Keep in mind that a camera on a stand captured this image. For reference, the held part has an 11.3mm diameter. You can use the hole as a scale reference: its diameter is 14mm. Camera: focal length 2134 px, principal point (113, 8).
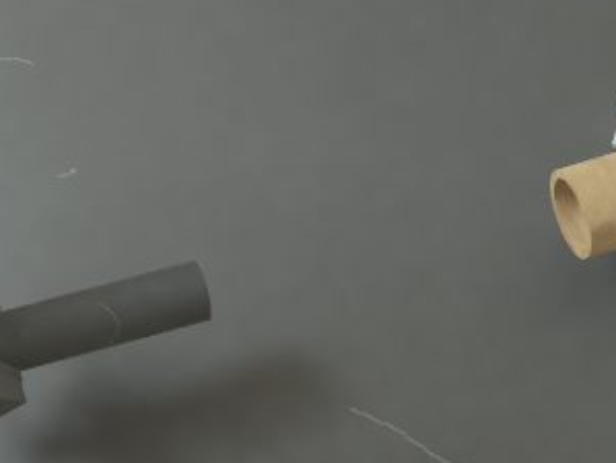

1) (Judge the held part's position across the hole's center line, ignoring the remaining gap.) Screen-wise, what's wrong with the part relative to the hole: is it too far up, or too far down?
It's too far up on the screen.

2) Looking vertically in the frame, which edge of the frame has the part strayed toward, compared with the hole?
The top edge

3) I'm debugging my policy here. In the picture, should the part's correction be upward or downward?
Downward

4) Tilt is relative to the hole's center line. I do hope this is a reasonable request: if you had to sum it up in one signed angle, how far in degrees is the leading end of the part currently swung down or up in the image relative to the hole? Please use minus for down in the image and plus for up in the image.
-2°

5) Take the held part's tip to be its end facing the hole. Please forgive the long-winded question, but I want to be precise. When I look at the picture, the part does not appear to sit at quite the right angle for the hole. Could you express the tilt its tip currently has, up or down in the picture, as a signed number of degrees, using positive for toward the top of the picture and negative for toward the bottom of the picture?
-2°

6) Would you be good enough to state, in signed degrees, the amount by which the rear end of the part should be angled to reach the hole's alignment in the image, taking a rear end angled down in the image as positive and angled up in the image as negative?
+2°

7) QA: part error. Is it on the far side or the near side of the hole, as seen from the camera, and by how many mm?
Far side, 2.5 mm

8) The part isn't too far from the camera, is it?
Yes, it is.

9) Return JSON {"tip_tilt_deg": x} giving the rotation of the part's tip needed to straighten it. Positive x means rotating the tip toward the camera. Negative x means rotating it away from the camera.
{"tip_tilt_deg": 3}

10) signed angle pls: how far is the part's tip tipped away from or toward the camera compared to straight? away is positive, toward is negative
+3°
